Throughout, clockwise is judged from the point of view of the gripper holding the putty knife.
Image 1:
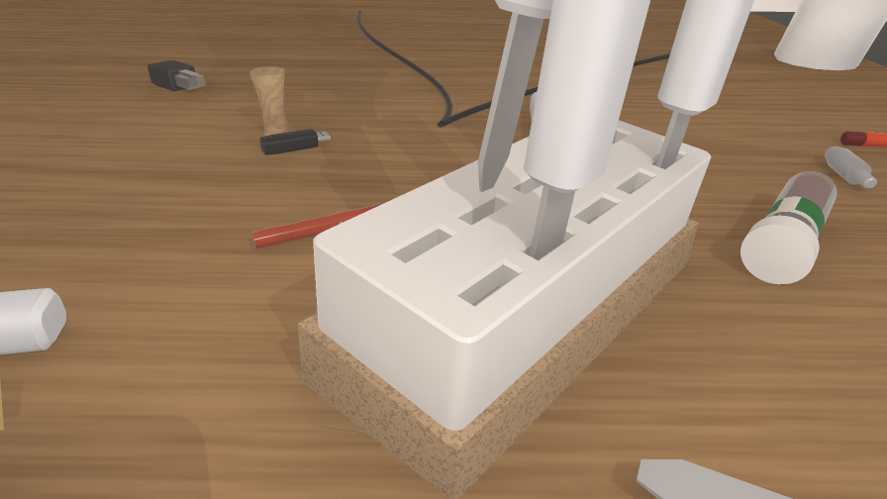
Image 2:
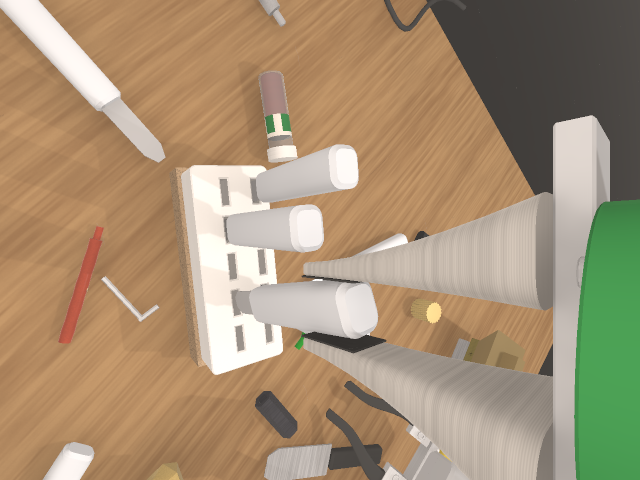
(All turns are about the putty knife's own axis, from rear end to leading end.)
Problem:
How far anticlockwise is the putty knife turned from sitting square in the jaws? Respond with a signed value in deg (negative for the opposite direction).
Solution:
+12
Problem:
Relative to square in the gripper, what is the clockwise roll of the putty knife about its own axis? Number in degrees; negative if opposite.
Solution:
-12
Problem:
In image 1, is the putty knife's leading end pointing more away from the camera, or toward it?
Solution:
away
